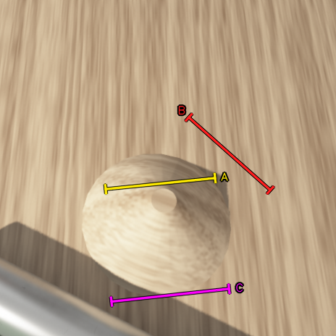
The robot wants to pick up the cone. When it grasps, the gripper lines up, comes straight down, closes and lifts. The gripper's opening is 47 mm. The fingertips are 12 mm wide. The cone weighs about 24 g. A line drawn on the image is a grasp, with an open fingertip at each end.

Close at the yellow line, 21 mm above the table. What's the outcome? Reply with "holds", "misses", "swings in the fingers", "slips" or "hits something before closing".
slips
